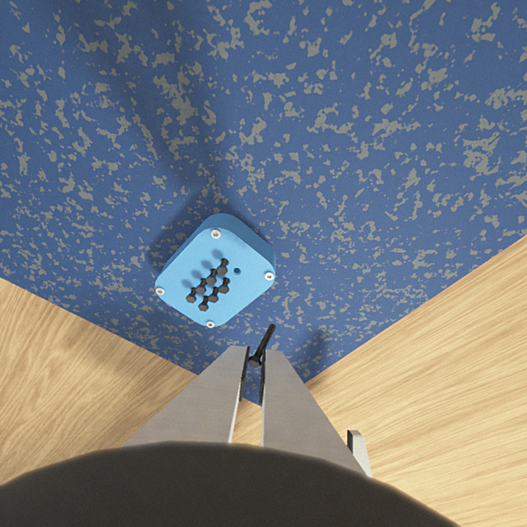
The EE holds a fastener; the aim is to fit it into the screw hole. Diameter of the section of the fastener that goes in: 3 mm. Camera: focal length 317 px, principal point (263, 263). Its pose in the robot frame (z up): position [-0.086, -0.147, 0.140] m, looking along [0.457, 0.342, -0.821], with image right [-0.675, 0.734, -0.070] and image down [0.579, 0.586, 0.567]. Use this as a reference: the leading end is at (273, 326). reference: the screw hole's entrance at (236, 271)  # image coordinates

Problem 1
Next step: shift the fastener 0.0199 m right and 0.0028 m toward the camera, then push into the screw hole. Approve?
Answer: No. That move goes the wrong way. Swing the fastener's tail end 18 deg right and 3 deg toward the camera, pivoting on its leading end. Move the fastener 0.0199 m left and 0.0028 m toward the camera. Then guide it straight in.

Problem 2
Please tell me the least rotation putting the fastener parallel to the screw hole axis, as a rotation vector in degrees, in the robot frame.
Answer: [-13, -13, 0]

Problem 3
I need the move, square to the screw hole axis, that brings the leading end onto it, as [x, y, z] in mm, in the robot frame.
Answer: [9.2, -17.8, 0.0]

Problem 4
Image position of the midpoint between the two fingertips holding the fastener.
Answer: (255, 355)

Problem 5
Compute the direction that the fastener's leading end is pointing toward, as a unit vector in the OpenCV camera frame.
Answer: [0.38, -0.54, 0.75]

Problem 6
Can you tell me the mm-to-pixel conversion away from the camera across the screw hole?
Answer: 1.6

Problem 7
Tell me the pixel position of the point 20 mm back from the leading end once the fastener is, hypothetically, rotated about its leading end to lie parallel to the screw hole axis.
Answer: (270, 365)

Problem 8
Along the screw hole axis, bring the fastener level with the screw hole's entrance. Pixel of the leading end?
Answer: (275, 281)

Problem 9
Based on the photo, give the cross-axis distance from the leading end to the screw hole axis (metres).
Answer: 0.0201 m
